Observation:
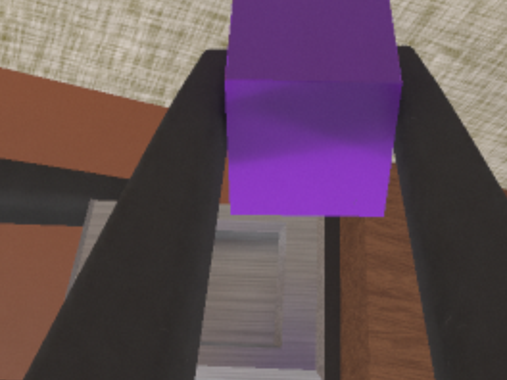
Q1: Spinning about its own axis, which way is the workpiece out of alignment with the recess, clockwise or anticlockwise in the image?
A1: It's out anticlockwise.
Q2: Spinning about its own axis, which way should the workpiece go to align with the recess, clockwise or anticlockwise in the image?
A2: It should go clockwise.
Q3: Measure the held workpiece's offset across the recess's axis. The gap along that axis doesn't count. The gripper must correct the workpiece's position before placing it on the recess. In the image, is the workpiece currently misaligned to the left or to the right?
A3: To the right
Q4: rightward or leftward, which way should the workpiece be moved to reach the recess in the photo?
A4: leftward
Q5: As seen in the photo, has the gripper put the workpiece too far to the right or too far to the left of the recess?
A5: It has put it too far to the right.
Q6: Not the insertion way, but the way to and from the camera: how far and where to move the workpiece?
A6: 1.2 mm farther from the camera
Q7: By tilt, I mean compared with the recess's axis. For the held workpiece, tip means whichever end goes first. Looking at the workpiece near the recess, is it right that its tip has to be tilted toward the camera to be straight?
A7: No
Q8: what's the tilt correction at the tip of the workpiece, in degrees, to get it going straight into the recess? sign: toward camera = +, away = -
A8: -3°
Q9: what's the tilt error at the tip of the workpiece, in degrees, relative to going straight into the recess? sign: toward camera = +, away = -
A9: +3°
